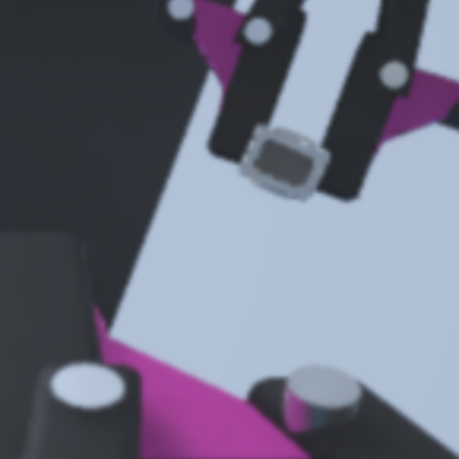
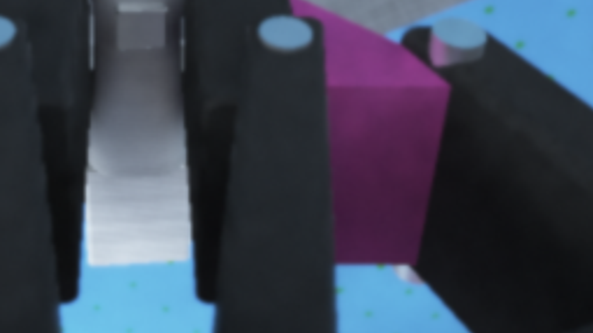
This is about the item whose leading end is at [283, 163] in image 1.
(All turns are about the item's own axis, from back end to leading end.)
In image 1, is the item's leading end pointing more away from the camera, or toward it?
Toward
